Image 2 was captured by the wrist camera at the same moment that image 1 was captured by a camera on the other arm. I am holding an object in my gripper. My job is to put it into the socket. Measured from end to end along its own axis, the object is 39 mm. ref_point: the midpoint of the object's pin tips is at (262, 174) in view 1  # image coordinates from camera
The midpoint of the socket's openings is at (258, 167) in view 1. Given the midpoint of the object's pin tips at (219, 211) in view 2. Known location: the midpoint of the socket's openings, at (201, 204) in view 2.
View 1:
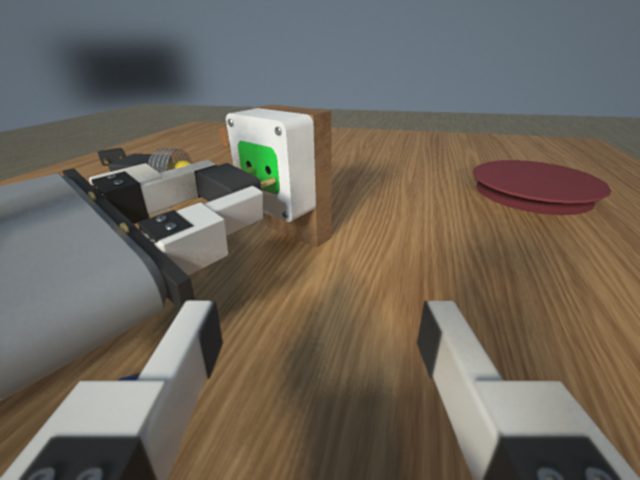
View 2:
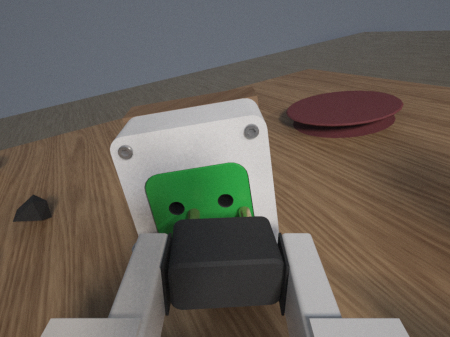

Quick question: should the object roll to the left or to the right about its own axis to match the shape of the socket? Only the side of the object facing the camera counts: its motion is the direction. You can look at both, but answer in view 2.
Left
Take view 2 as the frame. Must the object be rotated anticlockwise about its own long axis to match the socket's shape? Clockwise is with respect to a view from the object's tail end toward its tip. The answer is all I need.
Yes
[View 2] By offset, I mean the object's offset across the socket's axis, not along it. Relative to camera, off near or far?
Far
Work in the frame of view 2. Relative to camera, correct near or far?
Near
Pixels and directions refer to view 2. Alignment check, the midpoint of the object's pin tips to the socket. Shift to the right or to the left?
Left
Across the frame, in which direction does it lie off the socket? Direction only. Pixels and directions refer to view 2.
right
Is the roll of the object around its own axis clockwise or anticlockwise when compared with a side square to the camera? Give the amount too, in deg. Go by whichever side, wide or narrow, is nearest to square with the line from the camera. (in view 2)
5° clockwise
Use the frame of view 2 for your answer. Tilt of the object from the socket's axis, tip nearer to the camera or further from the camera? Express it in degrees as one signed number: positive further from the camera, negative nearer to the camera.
1
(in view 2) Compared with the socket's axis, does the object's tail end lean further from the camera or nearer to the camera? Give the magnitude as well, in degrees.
1° nearer
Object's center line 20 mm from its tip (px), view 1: (239, 183)
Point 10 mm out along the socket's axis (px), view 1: (246, 171)
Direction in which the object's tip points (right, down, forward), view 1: [0.60, -0.42, 0.68]
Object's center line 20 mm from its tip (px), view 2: (222, 244)
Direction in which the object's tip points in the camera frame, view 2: [-0.07, -0.42, 0.91]
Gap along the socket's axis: 2.3 mm
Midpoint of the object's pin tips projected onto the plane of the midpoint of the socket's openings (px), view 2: (219, 208)
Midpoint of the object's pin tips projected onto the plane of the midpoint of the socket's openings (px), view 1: (265, 173)
